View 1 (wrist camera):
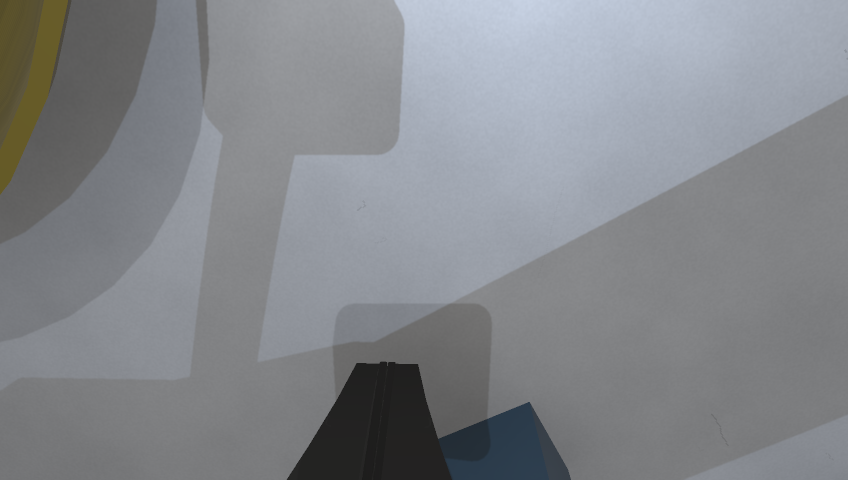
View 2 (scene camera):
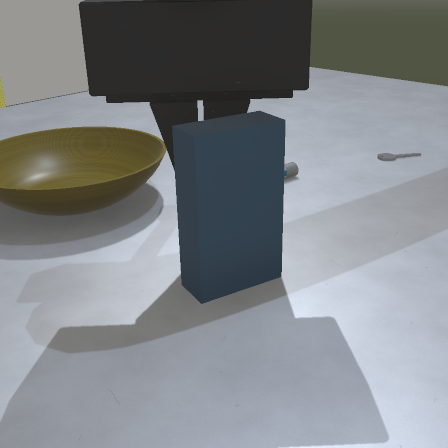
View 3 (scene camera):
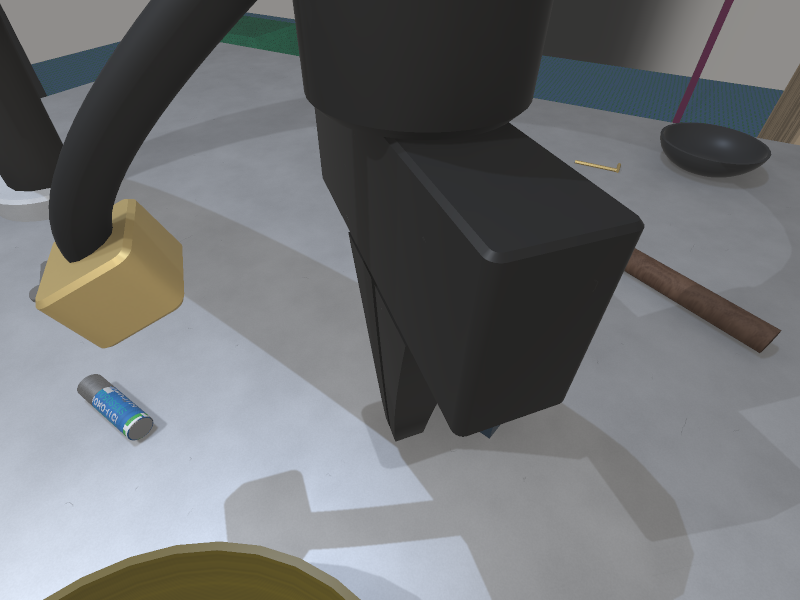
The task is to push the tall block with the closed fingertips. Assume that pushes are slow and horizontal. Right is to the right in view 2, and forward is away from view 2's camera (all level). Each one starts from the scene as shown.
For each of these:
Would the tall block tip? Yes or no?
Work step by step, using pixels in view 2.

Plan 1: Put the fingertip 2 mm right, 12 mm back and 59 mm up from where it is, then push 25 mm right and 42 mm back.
Center of mass: [230, 206]
Path: [204, 170] to [243, 192]
The push is 71 mm up, and the edge of the base is 14 mm past the center of mass.
Tipping takes table friction over about 0.2, and most tables have more.
Answer: Yes

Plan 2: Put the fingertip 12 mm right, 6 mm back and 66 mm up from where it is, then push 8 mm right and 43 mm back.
Center of mass: [230, 206]
Path: [219, 158] to [232, 180]
The push is 77 mm up, and the edge of the base is 16 mm past the center of mass.
Tipping takes table friction over about 0.2, and most tables have more.
Answer: Yes
